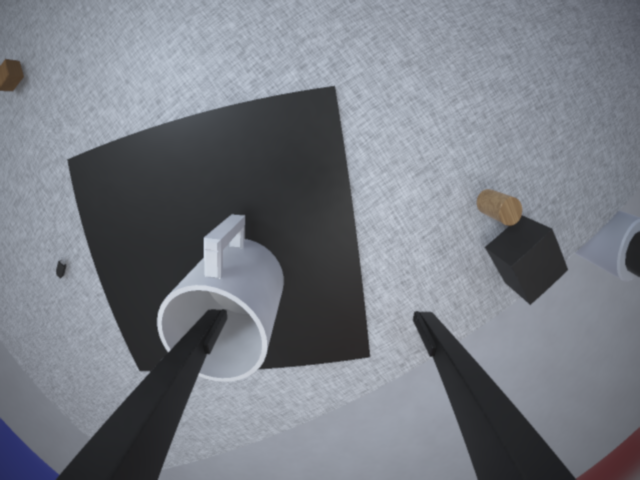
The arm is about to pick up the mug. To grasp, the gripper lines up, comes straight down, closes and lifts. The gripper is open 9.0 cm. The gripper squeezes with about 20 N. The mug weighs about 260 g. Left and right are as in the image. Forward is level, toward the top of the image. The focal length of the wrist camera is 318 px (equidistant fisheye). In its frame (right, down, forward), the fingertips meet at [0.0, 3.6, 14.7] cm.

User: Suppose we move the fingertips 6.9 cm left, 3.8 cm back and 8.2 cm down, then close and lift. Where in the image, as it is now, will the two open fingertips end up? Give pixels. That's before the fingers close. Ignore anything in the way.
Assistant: [180, 298] and [289, 303]

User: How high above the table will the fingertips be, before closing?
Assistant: 6.8 cm

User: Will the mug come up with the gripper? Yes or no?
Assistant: No
